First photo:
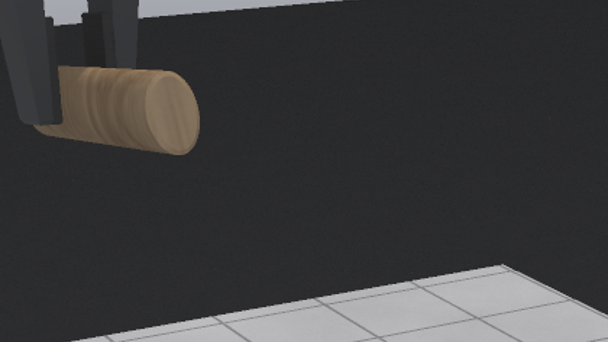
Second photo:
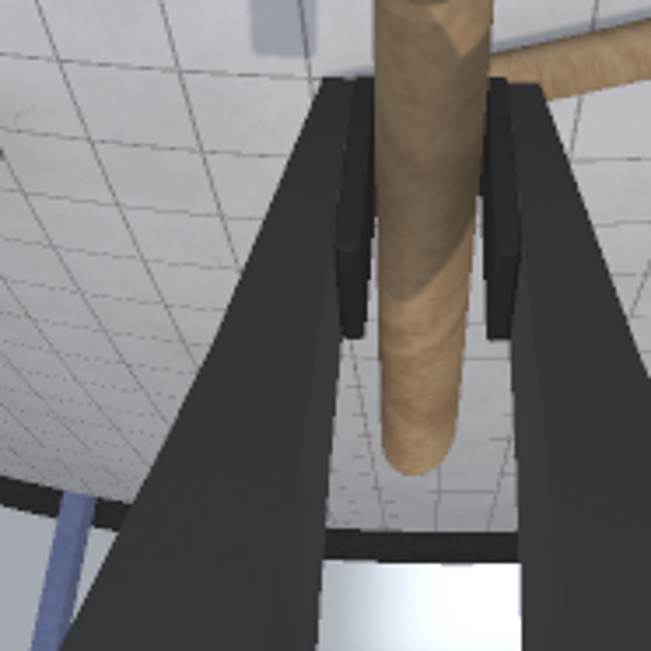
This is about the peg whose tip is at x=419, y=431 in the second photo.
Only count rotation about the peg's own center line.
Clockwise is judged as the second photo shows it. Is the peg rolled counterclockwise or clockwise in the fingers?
Clockwise

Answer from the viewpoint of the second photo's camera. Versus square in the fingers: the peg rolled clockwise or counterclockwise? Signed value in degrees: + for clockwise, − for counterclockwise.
+10

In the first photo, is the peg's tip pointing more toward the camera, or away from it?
Toward

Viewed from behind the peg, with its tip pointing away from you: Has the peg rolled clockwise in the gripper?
Yes
